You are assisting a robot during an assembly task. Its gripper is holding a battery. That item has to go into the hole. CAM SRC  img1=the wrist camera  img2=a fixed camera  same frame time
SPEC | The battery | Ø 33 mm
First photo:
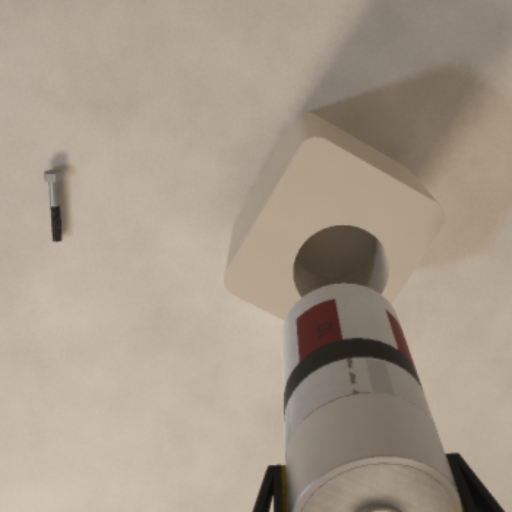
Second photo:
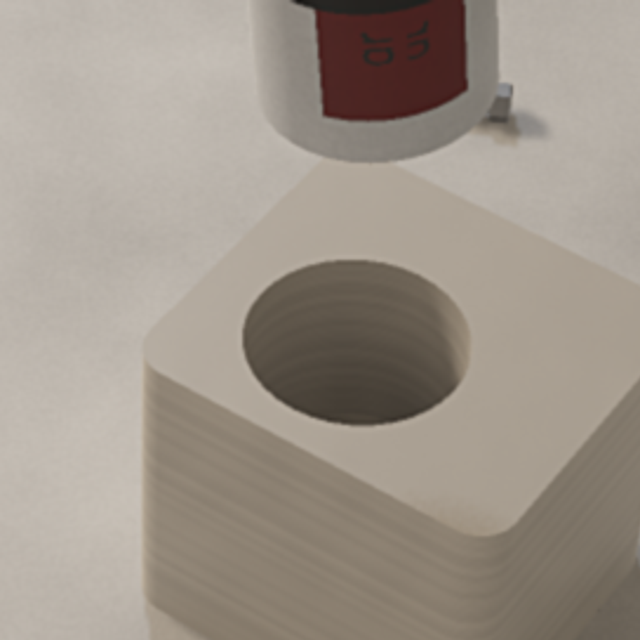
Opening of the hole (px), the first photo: (341, 271)
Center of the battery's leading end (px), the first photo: (341, 335)
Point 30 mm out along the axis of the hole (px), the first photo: (352, 310)
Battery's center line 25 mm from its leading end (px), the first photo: (352, 396)
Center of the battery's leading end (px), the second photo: (377, 81)
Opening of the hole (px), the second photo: (357, 340)
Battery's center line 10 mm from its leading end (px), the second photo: (373, 23)
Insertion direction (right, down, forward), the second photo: [-0.04, 0.61, 0.79]
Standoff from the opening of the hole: 44.5 mm
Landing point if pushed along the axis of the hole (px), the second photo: (358, 316)
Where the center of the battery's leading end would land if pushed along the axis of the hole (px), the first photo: (327, 271)
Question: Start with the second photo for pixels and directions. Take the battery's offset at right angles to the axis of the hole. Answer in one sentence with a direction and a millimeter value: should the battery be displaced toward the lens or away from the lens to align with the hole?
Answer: It should be displaced 5.0 mm toward the lens.
